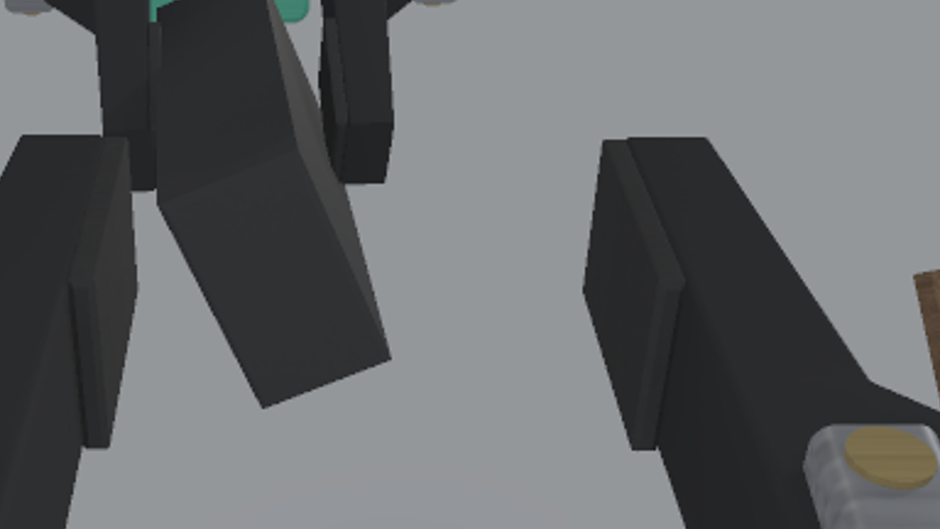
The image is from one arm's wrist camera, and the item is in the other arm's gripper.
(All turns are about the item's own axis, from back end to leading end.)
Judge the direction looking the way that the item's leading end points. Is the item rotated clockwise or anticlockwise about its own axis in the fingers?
clockwise

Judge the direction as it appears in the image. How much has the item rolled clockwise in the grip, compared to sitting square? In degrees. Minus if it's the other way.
-22

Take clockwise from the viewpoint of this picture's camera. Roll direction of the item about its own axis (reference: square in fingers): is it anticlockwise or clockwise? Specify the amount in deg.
22° anticlockwise
